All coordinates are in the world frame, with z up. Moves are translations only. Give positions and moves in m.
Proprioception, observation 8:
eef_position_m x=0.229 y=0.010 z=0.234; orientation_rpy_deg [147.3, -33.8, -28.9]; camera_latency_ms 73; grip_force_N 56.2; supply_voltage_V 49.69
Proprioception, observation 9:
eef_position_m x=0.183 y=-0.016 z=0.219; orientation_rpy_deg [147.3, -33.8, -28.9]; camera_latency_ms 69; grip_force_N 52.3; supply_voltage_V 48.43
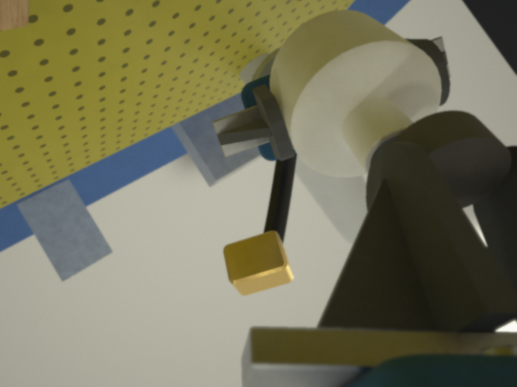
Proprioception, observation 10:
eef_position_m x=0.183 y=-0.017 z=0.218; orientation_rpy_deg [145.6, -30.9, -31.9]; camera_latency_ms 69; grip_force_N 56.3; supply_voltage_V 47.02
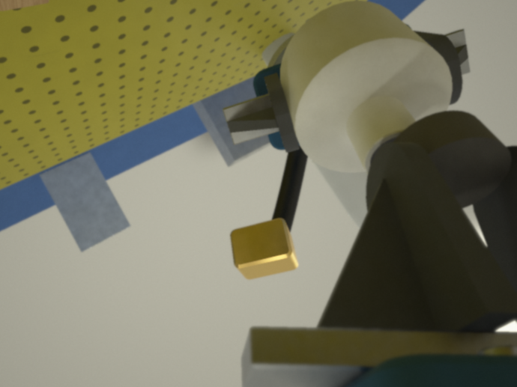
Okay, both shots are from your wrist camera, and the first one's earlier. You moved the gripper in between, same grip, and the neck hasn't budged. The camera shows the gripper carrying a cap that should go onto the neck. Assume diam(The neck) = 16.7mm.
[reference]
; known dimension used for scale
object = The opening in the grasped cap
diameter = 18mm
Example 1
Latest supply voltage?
47.02 V
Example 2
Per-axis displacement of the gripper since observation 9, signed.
x=0.000 y=-0.001 z=-0.001
